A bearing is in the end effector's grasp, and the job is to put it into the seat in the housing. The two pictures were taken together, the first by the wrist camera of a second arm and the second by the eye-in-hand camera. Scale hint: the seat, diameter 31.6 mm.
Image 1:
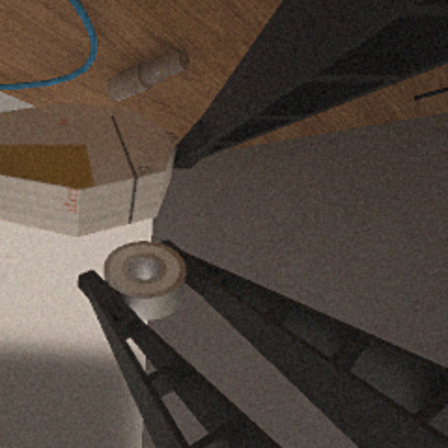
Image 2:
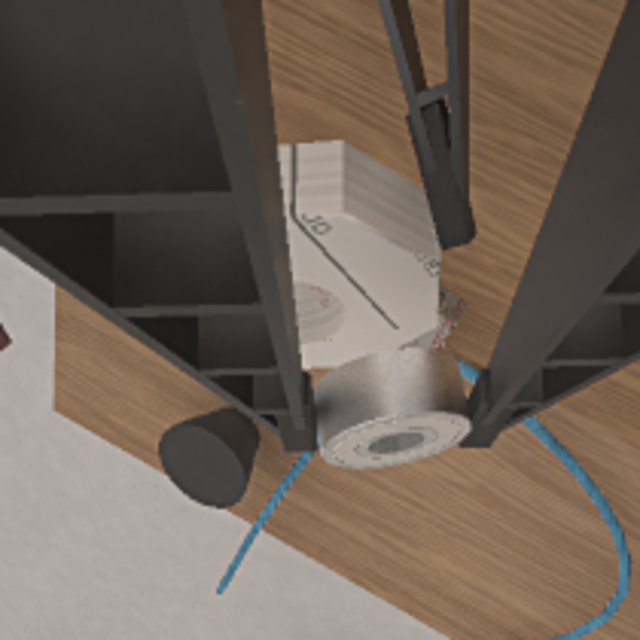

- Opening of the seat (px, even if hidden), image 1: [55, 179]
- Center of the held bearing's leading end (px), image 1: [143, 267]
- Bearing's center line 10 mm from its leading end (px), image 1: [143, 285]
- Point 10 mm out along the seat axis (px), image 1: [54, 202]
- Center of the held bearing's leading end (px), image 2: [385, 384]
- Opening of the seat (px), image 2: [284, 315]
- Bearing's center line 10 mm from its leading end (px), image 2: [393, 430]
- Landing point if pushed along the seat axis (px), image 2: [383, 246]
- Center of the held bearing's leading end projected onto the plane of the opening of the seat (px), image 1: [156, 197]

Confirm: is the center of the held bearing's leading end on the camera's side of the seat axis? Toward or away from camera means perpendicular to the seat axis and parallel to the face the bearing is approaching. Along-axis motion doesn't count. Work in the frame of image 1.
Yes

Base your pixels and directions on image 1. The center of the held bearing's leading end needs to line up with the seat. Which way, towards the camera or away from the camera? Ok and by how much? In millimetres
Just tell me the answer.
Away, 7.7 mm

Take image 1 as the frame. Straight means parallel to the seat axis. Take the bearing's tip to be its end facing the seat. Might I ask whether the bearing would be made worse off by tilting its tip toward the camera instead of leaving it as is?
Yes

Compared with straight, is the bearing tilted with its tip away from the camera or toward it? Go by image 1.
It's tilted with its tip toward the camera.

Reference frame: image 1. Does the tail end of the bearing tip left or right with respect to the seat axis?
Right

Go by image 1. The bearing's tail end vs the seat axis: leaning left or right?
Right
